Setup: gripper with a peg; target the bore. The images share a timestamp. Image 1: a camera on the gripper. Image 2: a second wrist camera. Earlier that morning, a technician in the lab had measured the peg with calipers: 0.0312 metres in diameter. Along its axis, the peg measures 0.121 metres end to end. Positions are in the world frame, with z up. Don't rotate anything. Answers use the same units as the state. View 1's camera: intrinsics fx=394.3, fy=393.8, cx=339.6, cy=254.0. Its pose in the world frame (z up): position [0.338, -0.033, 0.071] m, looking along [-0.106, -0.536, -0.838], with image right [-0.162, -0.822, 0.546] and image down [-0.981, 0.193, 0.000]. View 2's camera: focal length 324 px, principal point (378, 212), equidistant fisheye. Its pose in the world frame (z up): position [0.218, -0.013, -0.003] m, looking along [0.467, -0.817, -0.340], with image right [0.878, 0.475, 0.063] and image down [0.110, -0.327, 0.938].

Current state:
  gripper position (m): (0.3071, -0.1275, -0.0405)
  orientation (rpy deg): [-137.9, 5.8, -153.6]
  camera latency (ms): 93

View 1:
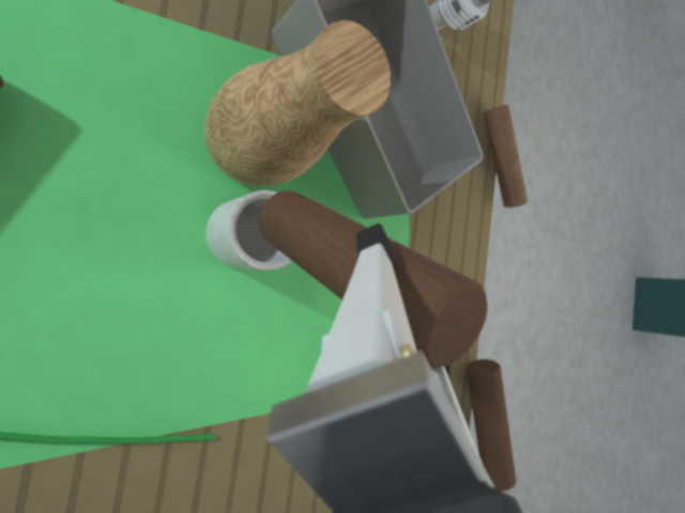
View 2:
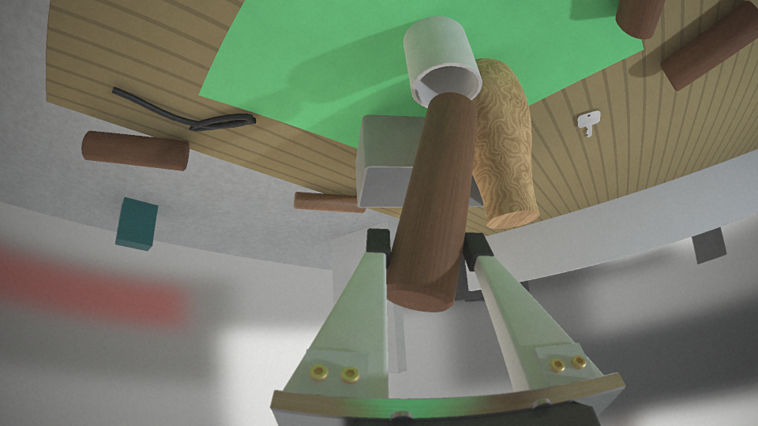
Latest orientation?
[-137.9, 5.8, -153.6]
